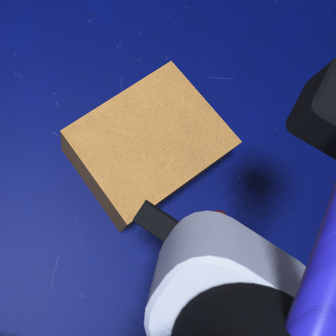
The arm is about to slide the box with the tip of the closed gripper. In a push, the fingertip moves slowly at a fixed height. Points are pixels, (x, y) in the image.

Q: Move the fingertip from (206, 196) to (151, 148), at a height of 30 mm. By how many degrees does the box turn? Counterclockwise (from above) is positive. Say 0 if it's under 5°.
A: 0
